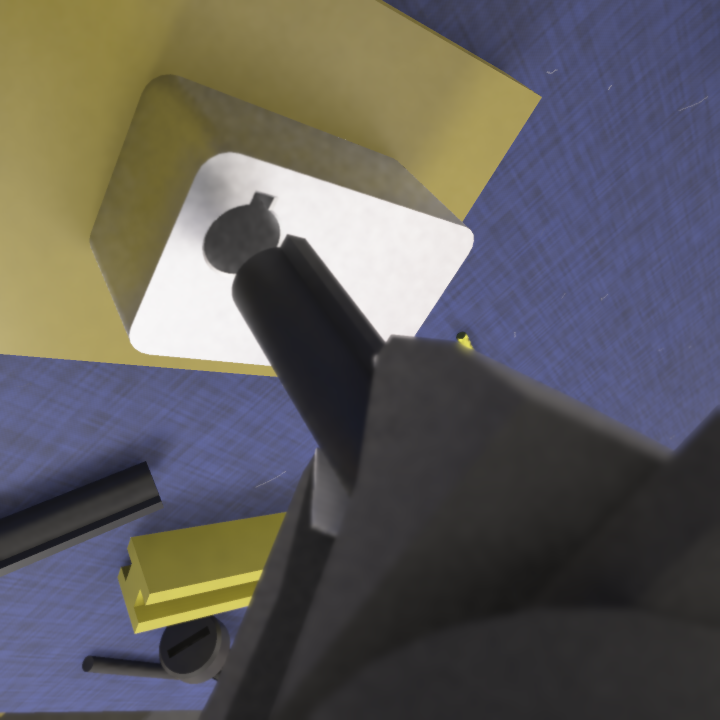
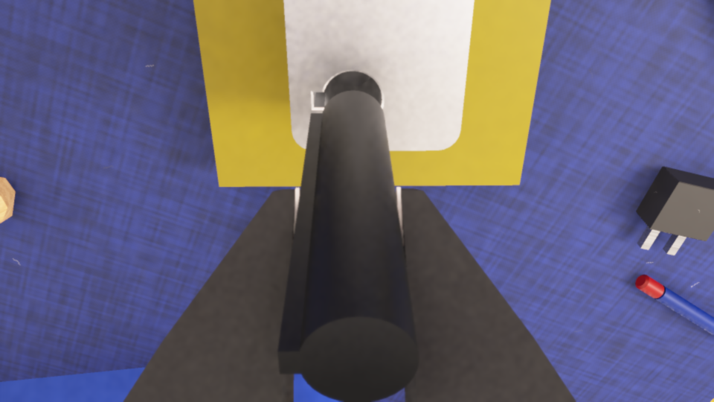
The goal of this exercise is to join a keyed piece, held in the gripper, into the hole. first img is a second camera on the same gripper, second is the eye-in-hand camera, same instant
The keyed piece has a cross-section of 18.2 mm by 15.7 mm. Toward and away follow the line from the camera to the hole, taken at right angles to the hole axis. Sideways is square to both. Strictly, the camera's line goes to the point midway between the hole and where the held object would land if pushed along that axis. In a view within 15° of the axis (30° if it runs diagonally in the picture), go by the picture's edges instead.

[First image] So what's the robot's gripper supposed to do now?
It's lined up and straight, so slide it straight in.
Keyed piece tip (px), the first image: [271, 283]
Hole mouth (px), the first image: [244, 242]
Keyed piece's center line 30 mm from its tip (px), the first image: [344, 392]
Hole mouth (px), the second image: [352, 100]
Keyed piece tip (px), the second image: [353, 120]
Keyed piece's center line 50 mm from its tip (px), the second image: [355, 236]
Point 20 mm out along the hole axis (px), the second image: [353, 131]
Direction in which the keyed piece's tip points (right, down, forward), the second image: [-0.02, -0.52, 0.86]
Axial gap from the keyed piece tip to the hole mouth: 13.8 mm
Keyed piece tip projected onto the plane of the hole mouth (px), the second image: [352, 100]
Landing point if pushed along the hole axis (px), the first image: [244, 242]
